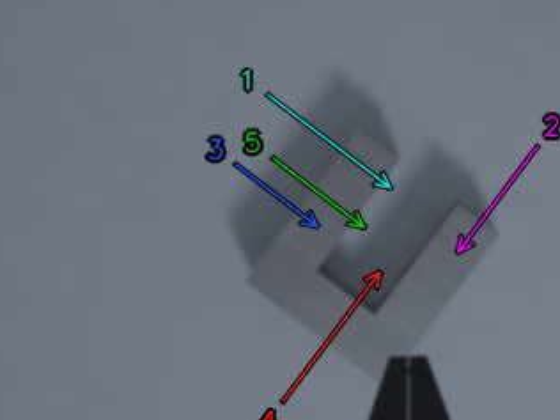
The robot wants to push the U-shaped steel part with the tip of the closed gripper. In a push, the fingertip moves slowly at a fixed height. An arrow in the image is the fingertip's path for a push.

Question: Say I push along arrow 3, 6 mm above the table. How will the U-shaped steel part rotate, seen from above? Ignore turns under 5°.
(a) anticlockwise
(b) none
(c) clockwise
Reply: b
